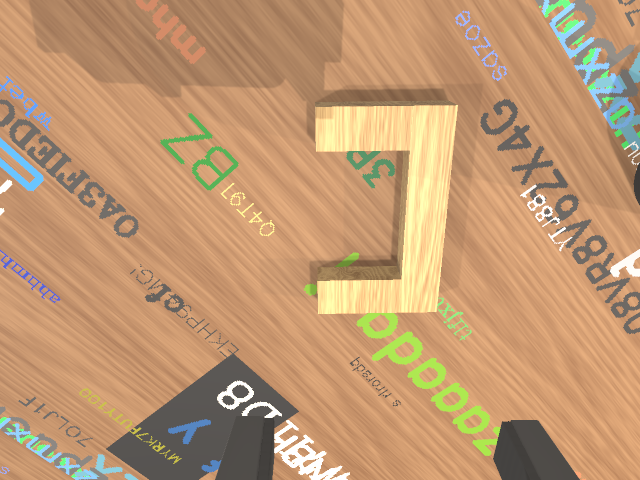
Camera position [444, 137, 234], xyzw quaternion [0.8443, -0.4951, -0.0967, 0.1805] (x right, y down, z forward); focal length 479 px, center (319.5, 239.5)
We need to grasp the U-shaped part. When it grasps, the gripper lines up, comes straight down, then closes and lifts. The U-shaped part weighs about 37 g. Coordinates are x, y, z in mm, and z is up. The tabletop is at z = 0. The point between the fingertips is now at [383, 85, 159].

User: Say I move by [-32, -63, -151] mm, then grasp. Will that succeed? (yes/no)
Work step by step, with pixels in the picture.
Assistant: Open fingertips: [368, 302] and [453, 304]
Their height above the table: 8 mm
Way in: a finger hits the U-shaped part at [369, 312].
Answer: no
